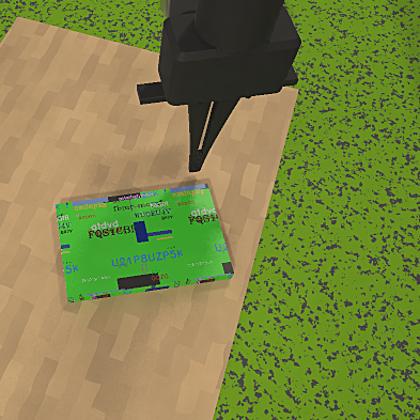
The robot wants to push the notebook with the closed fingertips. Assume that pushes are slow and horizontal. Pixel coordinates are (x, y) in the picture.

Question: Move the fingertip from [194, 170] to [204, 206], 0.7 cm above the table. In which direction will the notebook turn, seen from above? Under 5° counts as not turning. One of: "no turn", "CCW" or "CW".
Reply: CW
